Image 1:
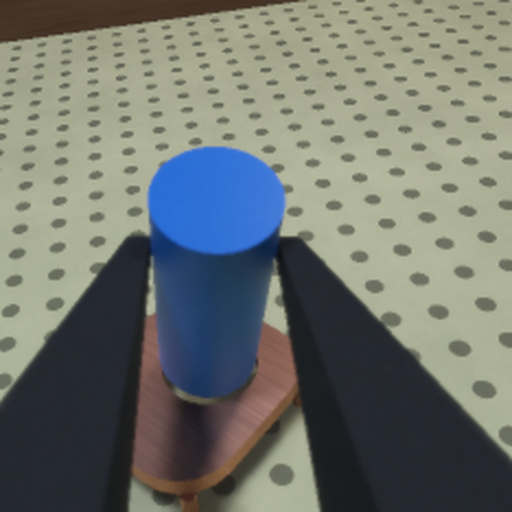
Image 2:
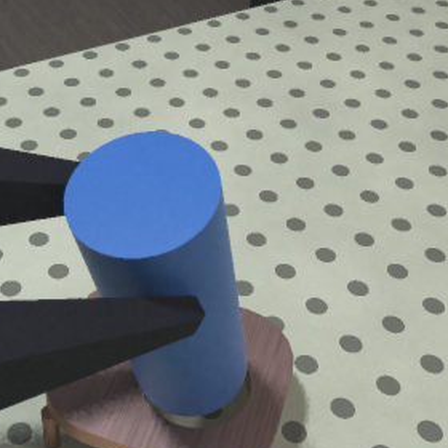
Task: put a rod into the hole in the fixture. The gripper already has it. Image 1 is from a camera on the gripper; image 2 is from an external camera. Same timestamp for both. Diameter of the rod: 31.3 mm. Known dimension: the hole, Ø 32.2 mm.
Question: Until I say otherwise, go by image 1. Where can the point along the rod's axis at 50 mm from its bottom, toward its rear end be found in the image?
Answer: (212, 265)

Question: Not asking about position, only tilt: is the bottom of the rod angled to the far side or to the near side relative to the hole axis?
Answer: Far side

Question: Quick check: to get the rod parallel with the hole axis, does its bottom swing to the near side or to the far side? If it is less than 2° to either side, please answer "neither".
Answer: Near side

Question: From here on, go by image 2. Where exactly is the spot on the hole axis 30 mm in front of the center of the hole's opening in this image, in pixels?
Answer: (204, 312)

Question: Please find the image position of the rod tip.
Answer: (191, 363)

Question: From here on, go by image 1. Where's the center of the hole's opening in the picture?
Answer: (209, 363)

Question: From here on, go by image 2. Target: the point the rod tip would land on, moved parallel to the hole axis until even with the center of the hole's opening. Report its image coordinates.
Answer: (188, 381)

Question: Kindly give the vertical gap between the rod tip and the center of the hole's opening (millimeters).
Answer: 9 mm

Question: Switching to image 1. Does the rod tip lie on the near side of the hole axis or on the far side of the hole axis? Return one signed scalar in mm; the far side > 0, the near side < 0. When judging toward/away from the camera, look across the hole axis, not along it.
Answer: -2

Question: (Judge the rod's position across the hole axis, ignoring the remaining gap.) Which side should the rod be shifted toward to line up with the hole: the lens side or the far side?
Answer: the far side

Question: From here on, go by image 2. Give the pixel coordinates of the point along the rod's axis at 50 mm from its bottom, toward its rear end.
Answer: (163, 268)

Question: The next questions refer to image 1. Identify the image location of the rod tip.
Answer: (207, 351)

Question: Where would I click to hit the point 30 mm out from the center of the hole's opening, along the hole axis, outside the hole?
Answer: (202, 299)

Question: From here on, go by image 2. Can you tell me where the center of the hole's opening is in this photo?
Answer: (195, 379)

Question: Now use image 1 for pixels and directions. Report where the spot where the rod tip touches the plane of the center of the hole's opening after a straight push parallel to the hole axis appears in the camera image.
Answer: (209, 368)

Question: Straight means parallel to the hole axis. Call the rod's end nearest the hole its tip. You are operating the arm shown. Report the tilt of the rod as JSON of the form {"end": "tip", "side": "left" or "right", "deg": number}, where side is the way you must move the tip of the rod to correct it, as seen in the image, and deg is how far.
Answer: {"end": "tip", "side": "right", "deg": 4.4}

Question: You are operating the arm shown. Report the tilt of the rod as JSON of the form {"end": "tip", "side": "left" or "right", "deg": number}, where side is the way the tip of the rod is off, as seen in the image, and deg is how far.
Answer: {"end": "tip", "side": "left", "deg": 4.4}

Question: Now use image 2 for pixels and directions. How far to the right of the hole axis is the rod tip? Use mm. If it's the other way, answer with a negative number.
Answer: -2

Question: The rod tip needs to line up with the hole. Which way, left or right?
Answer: Right
